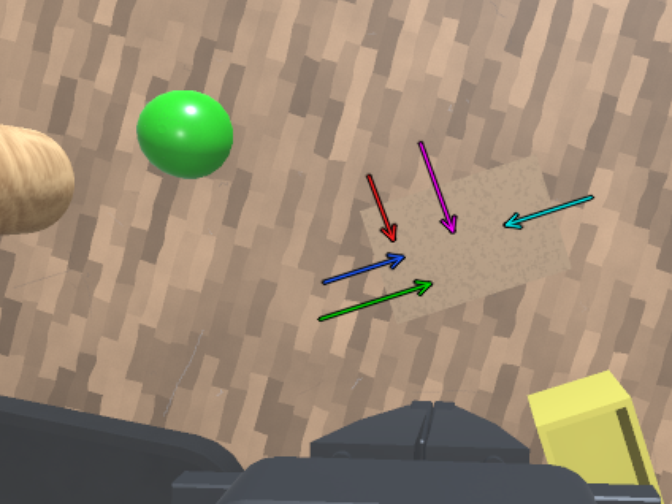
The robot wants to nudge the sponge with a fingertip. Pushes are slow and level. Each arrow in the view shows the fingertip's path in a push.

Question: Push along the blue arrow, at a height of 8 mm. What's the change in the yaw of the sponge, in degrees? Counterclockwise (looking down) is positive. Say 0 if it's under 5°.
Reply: 0
